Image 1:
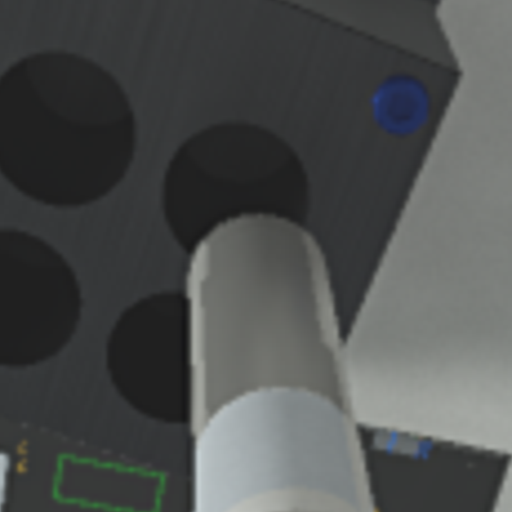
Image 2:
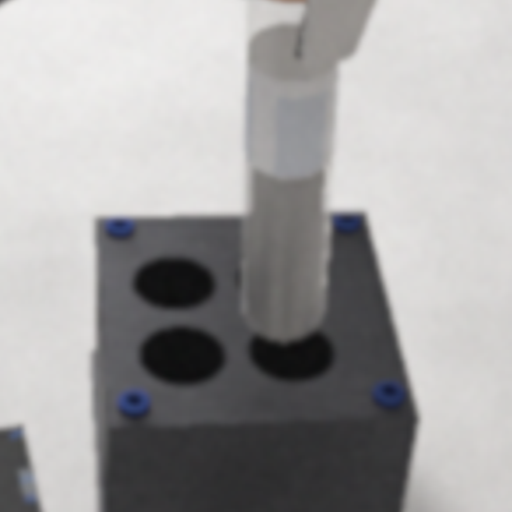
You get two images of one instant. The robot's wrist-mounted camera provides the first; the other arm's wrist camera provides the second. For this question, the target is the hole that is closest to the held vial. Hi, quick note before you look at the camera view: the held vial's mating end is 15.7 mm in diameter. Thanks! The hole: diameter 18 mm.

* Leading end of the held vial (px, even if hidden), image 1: (257, 277)
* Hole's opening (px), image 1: (235, 198)
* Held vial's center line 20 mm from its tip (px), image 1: (267, 357)
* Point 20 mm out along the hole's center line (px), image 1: (232, 253)
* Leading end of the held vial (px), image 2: (282, 313)
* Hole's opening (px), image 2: (291, 351)
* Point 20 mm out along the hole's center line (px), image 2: (299, 275)
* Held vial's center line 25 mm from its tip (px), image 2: (286, 217)
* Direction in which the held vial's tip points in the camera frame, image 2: [0.00, 0.67, 0.75]
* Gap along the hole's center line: 14.3 mm
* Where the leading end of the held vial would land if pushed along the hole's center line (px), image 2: (277, 366)
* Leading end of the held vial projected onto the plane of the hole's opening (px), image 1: (258, 236)

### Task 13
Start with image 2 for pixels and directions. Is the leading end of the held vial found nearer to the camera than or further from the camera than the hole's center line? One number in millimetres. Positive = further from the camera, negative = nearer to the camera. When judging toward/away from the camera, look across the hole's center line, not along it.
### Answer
-4.8

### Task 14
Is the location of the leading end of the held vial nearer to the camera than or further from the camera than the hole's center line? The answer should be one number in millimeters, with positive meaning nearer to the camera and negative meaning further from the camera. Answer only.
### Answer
4.8

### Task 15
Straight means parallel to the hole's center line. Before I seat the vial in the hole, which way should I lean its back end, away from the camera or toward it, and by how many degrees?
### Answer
Away from the camera, by 5 degrees.

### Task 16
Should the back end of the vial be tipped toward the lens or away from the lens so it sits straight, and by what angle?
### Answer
Away from the lens, 5°

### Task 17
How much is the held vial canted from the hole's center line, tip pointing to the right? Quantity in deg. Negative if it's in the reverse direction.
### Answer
2

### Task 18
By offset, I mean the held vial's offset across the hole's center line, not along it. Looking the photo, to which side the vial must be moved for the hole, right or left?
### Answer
Right

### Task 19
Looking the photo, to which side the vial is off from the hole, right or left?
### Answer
Left

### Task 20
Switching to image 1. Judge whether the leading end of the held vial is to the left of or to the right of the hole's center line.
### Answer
Right

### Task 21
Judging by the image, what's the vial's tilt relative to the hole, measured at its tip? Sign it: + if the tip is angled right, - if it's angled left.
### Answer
-3°

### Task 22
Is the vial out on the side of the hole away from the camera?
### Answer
Yes

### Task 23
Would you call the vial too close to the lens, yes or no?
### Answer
No
